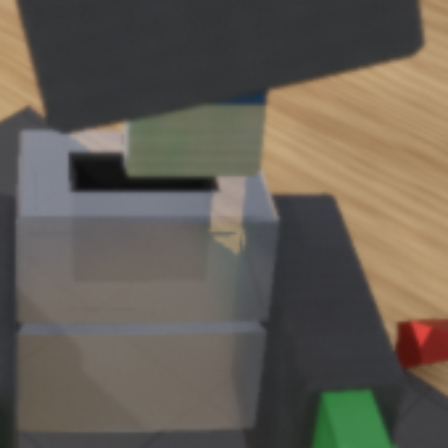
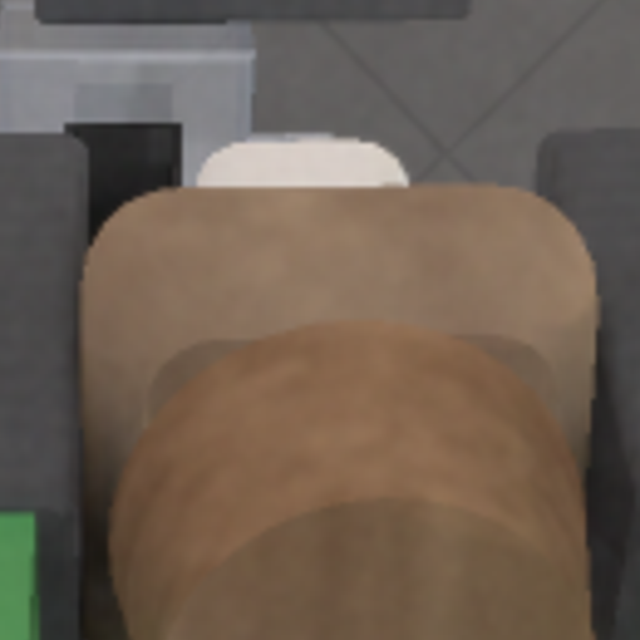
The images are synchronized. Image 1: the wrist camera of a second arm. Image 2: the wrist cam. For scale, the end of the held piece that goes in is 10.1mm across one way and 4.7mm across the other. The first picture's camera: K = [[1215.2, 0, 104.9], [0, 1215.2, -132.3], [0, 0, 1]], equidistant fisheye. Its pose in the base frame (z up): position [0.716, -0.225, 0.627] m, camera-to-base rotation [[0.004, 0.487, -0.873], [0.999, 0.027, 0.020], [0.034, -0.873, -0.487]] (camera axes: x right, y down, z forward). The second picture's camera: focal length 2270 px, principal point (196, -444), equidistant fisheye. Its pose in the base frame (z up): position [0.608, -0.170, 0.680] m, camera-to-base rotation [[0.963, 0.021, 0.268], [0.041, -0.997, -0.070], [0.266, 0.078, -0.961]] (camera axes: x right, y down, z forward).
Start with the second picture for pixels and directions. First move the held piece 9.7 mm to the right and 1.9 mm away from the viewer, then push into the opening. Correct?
No. That move goes the wrong way. Shift the held piece 9.7 mm to the left and 1.9 mm away from the viewer. Then push it straight in.
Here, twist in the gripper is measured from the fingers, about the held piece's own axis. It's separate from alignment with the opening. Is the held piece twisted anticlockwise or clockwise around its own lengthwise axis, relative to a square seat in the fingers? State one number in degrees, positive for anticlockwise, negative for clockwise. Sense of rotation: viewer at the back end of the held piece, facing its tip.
0.0
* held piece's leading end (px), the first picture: (190, 162)
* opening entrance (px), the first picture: (142, 171)
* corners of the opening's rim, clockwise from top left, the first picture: (74, 153), (204, 154), (213, 188), (75, 188)
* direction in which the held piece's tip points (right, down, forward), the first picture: [-0.03, 0.96, 0.26]
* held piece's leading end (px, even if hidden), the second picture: (288, 213)
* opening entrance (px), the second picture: (122, 220)
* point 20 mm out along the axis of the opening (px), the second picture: (120, 353)
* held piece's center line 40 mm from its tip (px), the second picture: (349, 546)
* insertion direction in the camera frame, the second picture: [-0.03, -0.07, 1.00]
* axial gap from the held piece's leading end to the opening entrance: 6.1 mm
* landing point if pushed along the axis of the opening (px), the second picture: (281, 177)
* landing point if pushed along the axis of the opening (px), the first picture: (185, 230)
